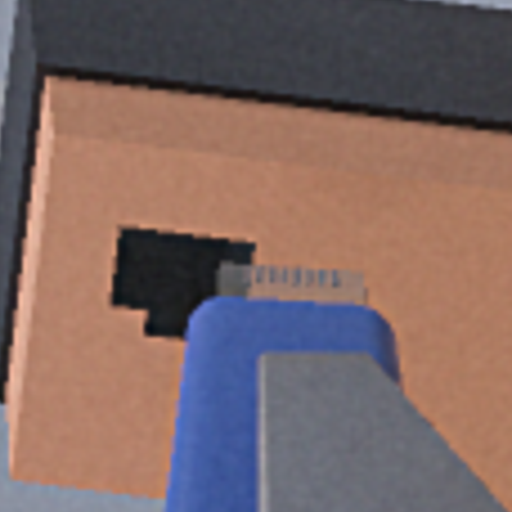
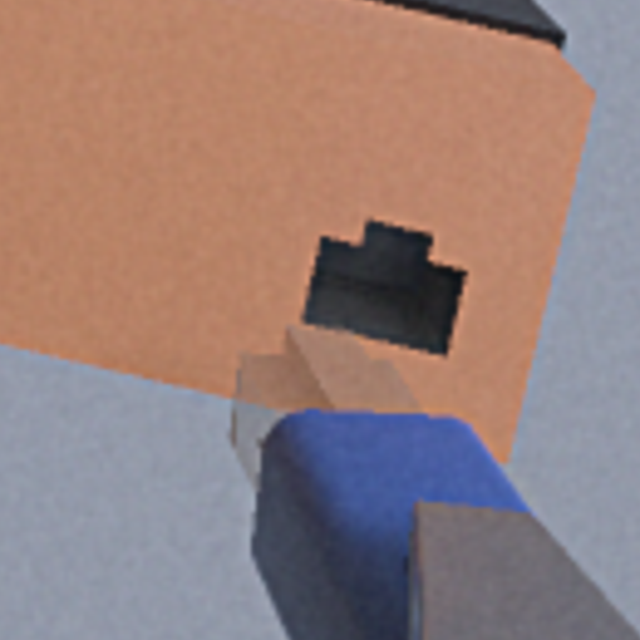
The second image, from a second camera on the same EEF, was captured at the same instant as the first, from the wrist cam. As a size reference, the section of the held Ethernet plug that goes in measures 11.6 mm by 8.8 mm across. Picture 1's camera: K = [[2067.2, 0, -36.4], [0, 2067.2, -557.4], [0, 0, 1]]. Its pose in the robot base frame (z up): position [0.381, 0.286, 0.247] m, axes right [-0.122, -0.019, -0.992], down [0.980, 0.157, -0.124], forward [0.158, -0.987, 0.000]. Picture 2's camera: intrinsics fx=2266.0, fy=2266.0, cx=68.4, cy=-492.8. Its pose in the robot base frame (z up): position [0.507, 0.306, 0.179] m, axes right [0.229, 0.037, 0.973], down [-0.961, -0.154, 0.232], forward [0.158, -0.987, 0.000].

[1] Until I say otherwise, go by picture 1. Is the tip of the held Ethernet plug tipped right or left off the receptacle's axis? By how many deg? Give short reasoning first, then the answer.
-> Tip at [291, 307]
10 mm back along its center line: [291, 354]
If it were straight, that would be at [311, 361]
The difference has a component of 17.4 px left
At about 12.96 px/mm, that's 17.4 / 12.96 = 1.3 mm
Its back end leans asin(1.3 / 10) = 7° that way, so its tip points right
So: Right, 7 degrees

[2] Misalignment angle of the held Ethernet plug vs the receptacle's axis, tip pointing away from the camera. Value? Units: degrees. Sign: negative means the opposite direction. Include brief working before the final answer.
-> If it were straight, the held Ethernet plug would be seen about 24° from end-on
It's seen about 20° from end-on
Its back end leans 24 - 20 = 4° toward the camera, so its tip points away from the camera
So: 4

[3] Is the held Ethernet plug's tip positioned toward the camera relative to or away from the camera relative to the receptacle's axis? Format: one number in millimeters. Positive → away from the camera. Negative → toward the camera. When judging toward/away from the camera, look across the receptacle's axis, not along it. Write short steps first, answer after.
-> Picture 1: tip at [291, 307], receptacle at [182, 274]
Picture 2: tip at [309, 397], receptacle at [384, 296]
Let g be the gap along the axis, d the offset away from picture 1's camera, and s the offset to the right in picture 1
s ≈ 8.0 mm
In picture 1 it looks 4.5 mm out along the axis: 0.38 g + 0.92 d - 0.05 s = 4.5
In picture 2 it looks 4.6 mm out along the axis: 0.35 g - 0.92 d - 0.17 s = 4.6
Solving: g = 14.9 mm, d = -0.8 mm
So: -0.8

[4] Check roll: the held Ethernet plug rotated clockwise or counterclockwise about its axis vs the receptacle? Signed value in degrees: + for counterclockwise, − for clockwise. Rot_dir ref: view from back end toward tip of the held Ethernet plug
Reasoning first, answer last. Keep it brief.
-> Across its tip, its midline runs from [219, 302] to [363, 311]
Matched to the receptacle, that would run from [220, 293] to [362, 320]
So it's rolled about 7° counterclockwise
So: 7

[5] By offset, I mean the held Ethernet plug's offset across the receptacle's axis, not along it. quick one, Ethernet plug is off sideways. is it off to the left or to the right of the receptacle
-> to the right

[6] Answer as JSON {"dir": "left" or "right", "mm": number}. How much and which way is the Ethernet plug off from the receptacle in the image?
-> {"dir": "right", "mm": 8.0}

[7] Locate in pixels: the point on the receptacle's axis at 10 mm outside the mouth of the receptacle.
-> [195, 322]

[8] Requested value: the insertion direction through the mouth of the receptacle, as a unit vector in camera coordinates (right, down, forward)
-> [0.00, 0.00, 1.00]

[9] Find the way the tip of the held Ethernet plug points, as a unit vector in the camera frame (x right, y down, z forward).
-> [0.15, 0.04, 0.99]

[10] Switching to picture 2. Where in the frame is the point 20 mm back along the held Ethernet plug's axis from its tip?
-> [385, 533]

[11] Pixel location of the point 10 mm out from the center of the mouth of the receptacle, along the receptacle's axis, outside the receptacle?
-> [402, 341]

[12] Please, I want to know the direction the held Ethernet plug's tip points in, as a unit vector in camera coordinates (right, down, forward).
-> [-0.15, -0.06, 0.99]

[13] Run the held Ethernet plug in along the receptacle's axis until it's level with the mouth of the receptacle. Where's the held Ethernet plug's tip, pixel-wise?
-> [289, 326]

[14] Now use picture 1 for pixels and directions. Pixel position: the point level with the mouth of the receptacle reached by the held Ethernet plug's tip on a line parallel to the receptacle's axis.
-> [265, 237]
